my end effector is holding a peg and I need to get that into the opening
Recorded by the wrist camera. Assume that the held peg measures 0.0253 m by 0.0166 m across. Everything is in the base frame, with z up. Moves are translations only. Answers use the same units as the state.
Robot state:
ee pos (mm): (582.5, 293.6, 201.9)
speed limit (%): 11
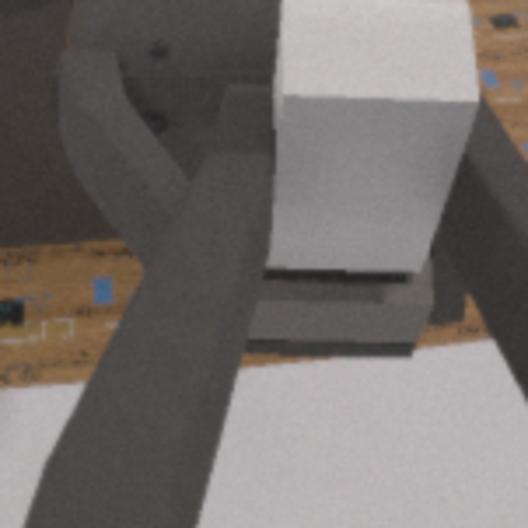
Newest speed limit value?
11%

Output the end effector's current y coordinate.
293.6
